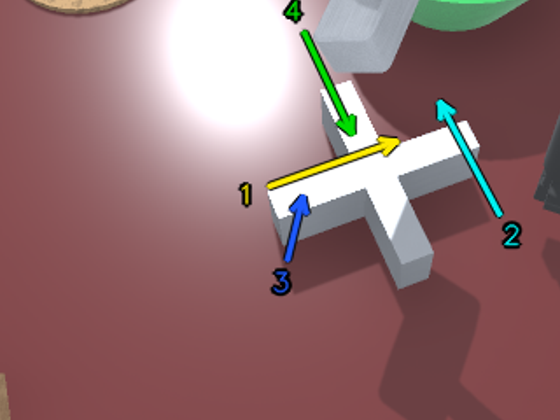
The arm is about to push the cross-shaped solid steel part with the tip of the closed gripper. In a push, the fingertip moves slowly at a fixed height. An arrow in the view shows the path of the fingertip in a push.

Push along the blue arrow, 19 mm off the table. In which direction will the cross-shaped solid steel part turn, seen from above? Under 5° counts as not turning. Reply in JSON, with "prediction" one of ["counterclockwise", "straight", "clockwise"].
{"prediction": "clockwise"}
